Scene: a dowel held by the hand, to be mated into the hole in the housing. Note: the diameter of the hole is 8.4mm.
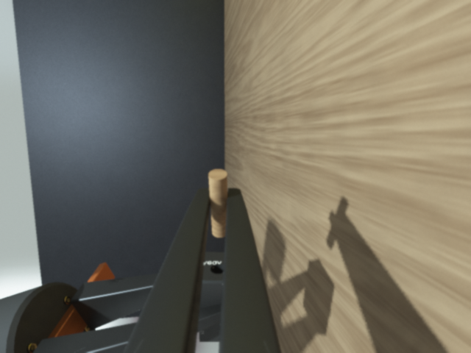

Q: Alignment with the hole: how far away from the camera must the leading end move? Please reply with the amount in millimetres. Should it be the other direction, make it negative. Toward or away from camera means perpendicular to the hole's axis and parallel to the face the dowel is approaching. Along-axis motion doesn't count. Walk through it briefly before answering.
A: Leading end at (220, 231), hole at (218, 268)
Gap along the axis ≈ 23.5 mm
Pushed straight in, it lands at (220, 270)
Its miss has a component of 2.3 px toward the camera
Scale that way ≈ 1.23 px/mm
Offset = 2.3 / 1.23 = 1.9 mm
=> 1.9
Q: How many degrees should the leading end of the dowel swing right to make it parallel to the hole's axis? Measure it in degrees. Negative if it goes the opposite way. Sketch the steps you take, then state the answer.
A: Leading end at (220, 231)
30 mm back along its center line: (218, 183)
If it were straight, that would be at (219, 174)
The difference has a component of 1.4 px left
At about 2.26 px/mm, that's 1.4 / 2.26 = 0.6 mm
Its back end leans asin(0.6 / 30) = 1° that way, so its leading end points right
=> -1
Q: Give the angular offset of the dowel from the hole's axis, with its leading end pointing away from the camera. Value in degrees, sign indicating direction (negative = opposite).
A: 16
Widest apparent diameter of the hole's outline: 16 px
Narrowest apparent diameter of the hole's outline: 10 px
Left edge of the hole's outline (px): (210, 269)
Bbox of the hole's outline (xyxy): [210, 263, 226, 274]
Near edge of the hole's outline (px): (218, 274)
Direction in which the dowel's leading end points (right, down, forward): [-0.01, 0.81, 0.59]
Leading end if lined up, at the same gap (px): (217, 229)
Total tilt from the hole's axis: 16 deg
